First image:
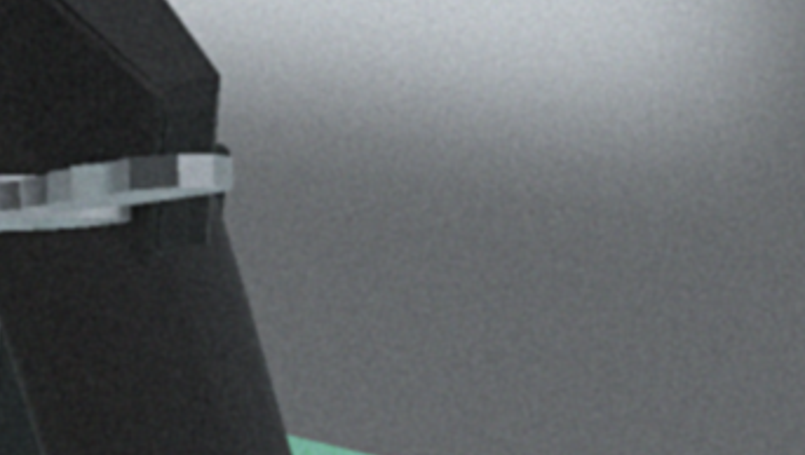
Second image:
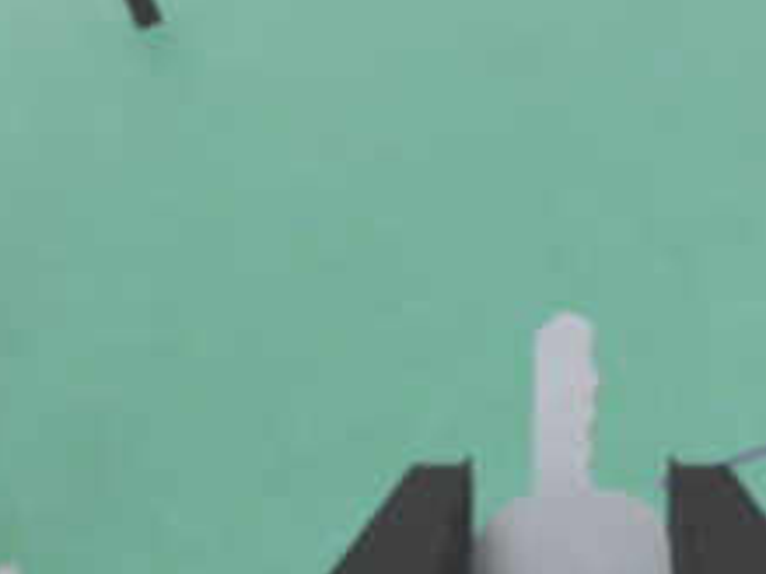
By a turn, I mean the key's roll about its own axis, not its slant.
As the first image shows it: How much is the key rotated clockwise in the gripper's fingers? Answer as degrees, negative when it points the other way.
8

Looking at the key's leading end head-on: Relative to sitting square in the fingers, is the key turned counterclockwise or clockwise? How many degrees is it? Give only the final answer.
clockwise, 8°

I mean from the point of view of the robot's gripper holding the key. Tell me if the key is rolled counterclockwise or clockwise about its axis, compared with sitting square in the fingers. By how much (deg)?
counterclockwise, 8°
